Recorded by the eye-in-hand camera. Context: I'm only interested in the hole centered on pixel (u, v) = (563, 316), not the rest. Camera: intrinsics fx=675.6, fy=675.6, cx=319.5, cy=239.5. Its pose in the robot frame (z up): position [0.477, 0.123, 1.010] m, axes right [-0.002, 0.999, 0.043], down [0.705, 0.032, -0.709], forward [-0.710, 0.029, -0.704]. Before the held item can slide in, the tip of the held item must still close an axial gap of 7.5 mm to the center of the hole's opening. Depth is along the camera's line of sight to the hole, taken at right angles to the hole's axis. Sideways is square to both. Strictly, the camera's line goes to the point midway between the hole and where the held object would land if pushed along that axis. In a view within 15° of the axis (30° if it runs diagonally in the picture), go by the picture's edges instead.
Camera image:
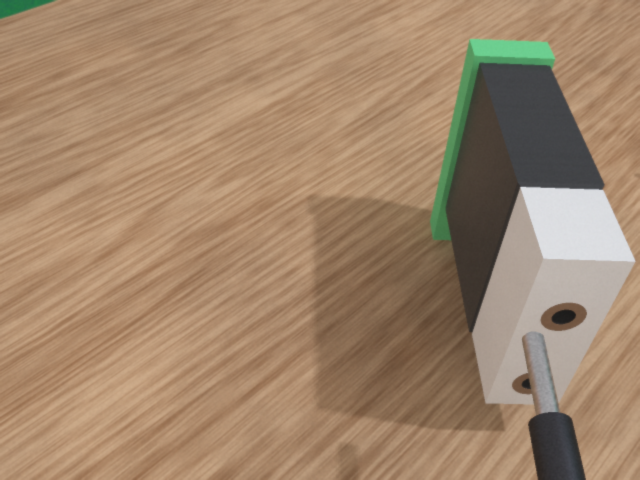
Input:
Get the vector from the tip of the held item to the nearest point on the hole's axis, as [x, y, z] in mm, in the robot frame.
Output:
[0.0, 8.7, -3.4]

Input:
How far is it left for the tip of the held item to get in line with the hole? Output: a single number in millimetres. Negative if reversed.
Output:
-6.4

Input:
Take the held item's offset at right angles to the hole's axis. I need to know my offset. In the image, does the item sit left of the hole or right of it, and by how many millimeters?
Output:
Left of it, 6.4 mm

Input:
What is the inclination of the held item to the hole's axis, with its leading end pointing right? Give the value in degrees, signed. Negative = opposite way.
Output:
+3.0

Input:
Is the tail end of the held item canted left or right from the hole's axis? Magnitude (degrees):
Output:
3.0 degrees left

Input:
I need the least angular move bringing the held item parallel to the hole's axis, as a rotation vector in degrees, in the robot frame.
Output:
[0, 0, 3]

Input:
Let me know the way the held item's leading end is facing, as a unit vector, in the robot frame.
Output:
[-1.00, 0.06, 0.00]

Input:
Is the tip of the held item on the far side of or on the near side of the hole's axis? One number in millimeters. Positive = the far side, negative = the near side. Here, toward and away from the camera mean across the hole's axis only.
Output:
-6.8

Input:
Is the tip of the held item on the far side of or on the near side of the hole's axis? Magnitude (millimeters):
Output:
6.8 mm to the near side

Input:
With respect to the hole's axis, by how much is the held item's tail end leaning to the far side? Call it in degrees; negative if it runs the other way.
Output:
-1.4

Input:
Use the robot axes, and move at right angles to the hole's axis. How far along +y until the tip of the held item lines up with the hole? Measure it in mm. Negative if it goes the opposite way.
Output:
+8.7

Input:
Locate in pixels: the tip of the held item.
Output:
(532, 336)

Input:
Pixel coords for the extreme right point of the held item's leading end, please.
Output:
(540, 334)

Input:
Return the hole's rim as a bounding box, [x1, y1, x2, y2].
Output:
[551, 309, 575, 324]

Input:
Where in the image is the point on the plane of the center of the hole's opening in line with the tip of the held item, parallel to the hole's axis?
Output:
(523, 304)

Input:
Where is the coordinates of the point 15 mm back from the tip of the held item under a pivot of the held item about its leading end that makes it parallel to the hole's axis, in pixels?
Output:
(552, 407)
